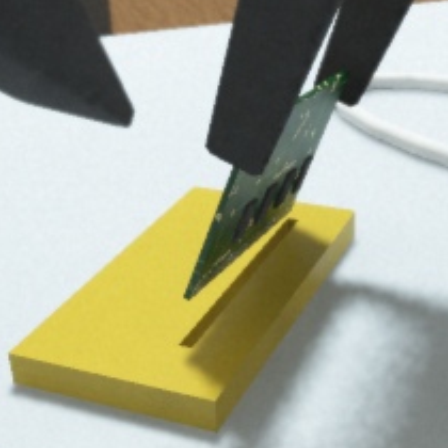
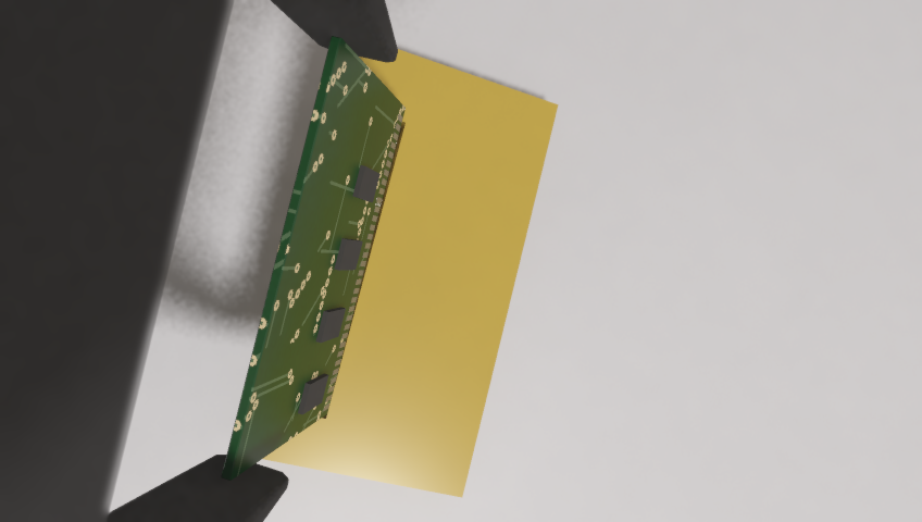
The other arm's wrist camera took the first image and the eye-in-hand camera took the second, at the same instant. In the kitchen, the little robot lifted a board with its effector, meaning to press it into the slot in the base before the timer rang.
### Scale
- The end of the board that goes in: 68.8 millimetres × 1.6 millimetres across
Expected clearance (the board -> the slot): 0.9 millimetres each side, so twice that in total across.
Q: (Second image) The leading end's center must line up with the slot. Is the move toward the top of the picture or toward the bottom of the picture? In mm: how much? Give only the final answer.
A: 0.6 mm down
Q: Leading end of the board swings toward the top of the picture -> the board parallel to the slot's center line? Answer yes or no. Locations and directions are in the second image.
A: No
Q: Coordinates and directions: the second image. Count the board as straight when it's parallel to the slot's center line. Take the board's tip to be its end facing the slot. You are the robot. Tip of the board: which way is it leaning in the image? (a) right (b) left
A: a
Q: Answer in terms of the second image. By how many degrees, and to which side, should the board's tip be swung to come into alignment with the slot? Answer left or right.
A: 21.4 degrees, left
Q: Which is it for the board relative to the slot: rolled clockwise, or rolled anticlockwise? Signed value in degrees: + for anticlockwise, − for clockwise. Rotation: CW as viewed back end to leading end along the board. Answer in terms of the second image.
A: 0.0
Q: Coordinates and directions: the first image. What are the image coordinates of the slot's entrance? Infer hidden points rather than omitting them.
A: x=245, y=275
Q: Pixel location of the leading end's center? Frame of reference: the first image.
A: x=243, y=249
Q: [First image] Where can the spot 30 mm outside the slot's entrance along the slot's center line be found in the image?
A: x=240, y=168
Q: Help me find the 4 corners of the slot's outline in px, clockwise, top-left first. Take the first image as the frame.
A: x=287, y=217, x=299, y=219, x=191, y=348, x=178, y=345
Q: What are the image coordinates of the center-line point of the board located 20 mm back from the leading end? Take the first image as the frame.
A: x=270, y=182
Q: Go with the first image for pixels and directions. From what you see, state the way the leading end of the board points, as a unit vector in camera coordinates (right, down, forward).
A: [-0.35, 0.81, 0.48]
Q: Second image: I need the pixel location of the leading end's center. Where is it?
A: x=363, y=261
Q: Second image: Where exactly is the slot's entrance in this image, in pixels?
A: x=359, y=265
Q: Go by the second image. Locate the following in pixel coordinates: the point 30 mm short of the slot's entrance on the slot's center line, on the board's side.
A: x=373, y=259
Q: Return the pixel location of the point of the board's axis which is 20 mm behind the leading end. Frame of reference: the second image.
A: x=332, y=261
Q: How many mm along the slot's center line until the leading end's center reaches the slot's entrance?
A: 7.9 mm
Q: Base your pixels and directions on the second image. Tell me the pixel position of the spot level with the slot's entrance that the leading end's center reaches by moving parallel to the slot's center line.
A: x=360, y=262
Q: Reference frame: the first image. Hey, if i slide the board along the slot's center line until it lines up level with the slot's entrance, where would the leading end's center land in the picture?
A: x=244, y=276
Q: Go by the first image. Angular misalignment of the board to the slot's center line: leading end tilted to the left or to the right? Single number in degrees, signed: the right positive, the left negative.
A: -21.5
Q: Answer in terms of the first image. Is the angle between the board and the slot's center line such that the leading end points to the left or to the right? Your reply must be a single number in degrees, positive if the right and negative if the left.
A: -21.5
